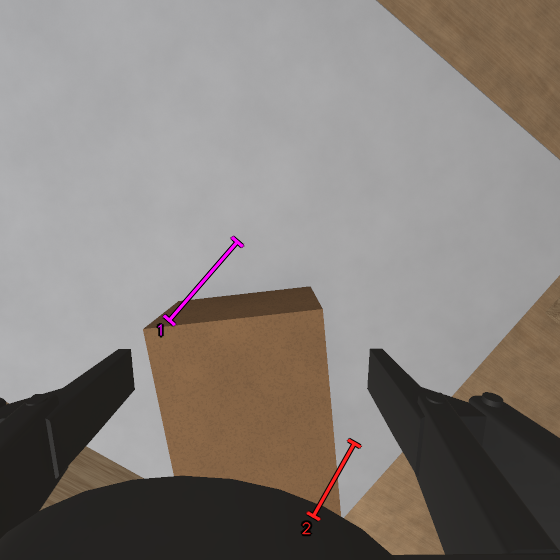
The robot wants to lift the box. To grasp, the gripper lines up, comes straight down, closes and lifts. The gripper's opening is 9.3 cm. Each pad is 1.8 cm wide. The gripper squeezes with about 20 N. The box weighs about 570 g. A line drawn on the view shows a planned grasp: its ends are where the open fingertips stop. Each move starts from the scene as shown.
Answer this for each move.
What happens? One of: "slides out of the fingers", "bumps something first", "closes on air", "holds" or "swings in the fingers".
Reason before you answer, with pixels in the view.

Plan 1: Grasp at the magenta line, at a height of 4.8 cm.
Open fingertips: (169, 320) and (237, 241)
Way in: a finger hits the box at (158, 346).
Answer: bumps something first

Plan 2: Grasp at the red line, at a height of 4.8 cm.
Open fingertips: (313, 516) and (354, 443)
Way in: clear.
The fingers overlap it by 3.5 cm from their tips.
They meet a corner or a slope.
That's too steep for friction to hold.
Answer: slides out of the fingers
